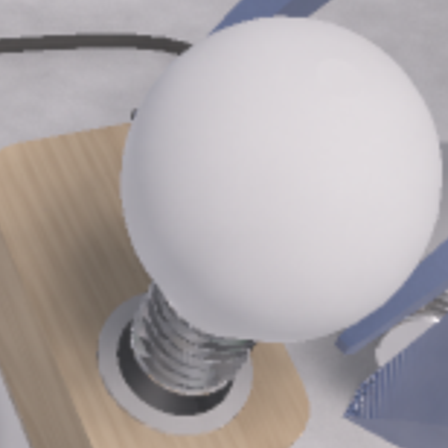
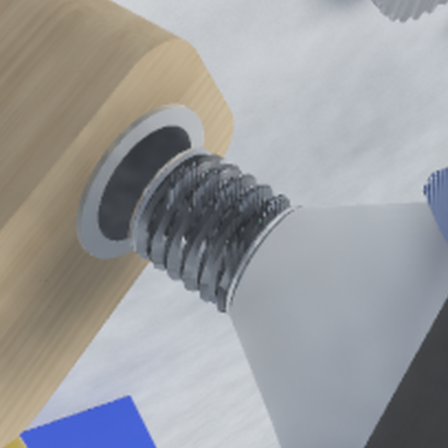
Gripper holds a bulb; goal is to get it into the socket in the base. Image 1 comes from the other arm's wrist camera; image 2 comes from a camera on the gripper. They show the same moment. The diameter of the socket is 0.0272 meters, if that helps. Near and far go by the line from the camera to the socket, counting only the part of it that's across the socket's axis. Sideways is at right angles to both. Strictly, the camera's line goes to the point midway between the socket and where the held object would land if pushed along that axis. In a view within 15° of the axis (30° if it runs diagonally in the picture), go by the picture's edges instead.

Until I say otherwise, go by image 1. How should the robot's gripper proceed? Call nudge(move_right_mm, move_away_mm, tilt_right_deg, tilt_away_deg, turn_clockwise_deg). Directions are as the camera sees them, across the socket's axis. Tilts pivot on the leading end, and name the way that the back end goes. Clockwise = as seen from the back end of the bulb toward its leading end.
nudge(0.1, -0.2, 0, 0, 0)
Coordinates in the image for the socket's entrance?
(176, 360)
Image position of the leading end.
(185, 345)
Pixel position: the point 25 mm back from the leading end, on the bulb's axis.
(220, 284)
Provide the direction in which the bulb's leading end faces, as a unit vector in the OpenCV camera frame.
[-0.25, 0.45, 0.86]
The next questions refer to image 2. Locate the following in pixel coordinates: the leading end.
(170, 199)
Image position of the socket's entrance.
(147, 183)
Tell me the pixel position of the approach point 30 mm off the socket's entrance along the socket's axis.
(263, 256)
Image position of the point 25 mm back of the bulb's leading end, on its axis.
(268, 262)
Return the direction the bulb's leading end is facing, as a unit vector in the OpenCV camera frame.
[-0.83, -0.46, 0.31]
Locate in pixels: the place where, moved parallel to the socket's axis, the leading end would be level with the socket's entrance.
(146, 184)
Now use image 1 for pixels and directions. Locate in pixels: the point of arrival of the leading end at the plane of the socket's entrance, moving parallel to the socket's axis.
(176, 359)
